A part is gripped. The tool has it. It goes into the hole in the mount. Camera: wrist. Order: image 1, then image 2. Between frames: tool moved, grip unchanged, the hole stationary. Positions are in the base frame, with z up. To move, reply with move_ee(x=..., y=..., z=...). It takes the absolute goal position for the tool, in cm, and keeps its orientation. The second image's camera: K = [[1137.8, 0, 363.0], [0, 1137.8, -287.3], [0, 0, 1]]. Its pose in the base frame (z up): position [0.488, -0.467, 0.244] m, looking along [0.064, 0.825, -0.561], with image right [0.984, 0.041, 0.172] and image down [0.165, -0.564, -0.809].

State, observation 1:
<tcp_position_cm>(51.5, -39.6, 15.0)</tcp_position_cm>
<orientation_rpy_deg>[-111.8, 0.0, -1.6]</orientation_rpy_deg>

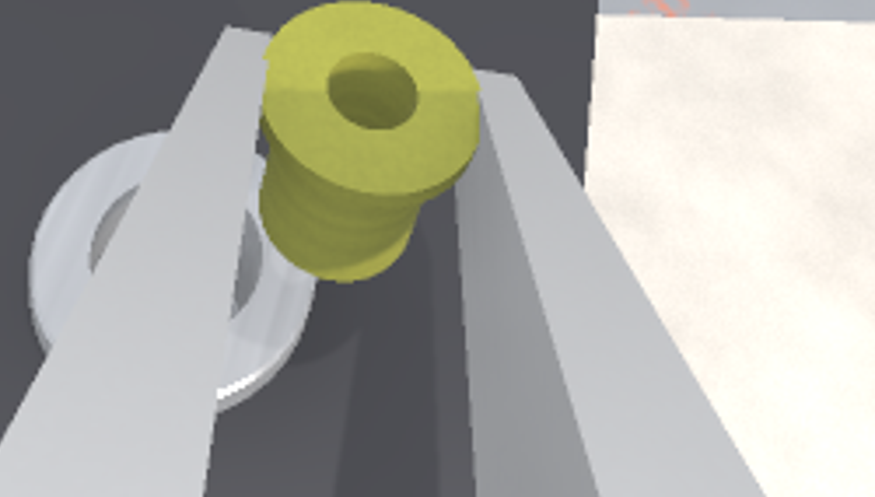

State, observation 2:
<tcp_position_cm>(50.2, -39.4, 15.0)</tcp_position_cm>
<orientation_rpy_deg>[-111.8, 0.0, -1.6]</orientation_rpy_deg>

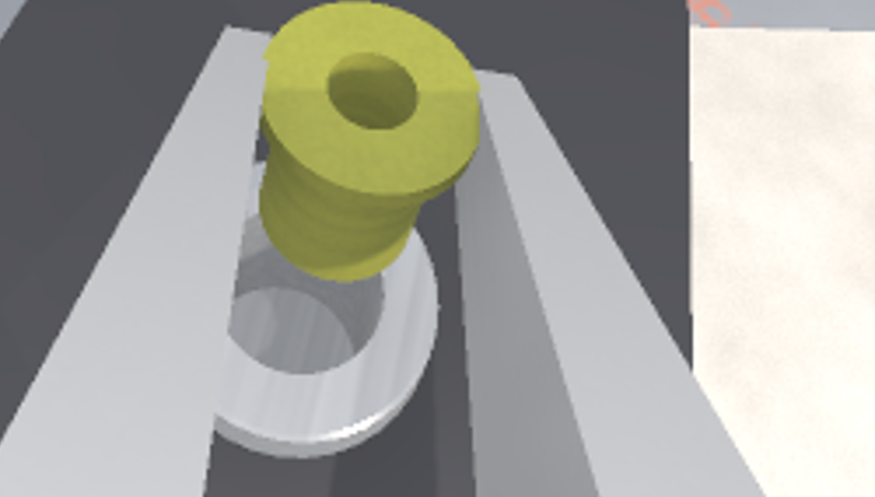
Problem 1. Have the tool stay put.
move_ee(x=50.2, y=-39.4, z=15.0)
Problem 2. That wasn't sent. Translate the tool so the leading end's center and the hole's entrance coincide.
move_ee(x=50.0, y=-39.8, z=14.2)
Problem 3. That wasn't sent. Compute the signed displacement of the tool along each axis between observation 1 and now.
(-1.3, 0.2, 0.0)
